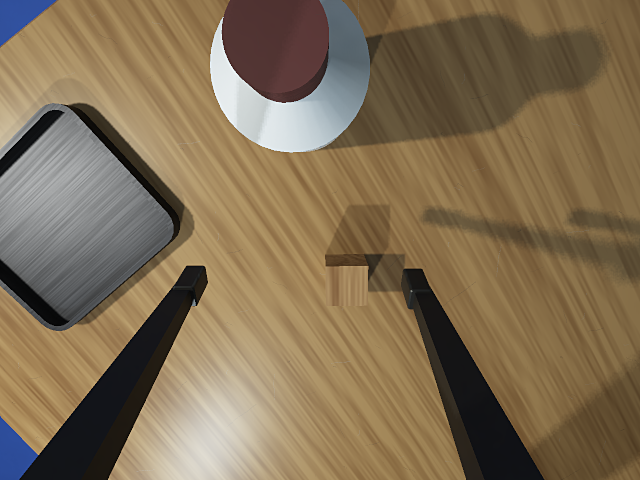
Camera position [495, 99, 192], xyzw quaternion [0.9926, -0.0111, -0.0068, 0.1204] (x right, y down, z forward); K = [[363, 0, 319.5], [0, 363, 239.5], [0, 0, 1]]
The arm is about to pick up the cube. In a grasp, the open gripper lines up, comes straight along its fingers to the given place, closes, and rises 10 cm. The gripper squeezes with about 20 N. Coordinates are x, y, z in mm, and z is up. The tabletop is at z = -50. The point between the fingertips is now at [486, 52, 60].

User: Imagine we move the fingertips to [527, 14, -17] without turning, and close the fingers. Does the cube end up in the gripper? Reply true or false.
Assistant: false
